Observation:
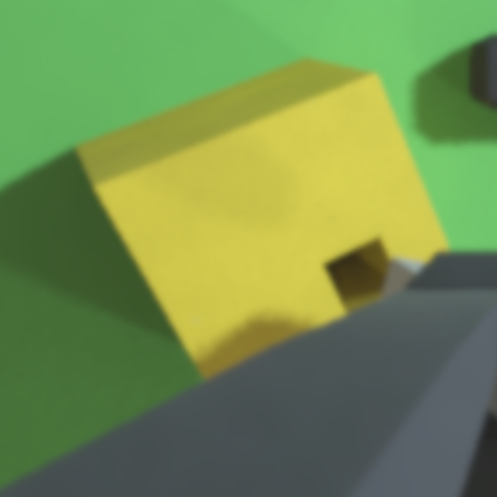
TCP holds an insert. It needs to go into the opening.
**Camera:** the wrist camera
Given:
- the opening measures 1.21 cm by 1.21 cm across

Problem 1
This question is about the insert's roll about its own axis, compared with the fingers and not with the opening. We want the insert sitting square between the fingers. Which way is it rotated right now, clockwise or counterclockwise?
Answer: Right now it's rotated clockwise, by 19°.
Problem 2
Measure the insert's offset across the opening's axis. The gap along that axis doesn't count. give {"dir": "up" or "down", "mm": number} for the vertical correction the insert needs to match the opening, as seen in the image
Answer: {"dir": "down", "mm": 1.4}
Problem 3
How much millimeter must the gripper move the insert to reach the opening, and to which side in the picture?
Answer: 3.9 mm to the left
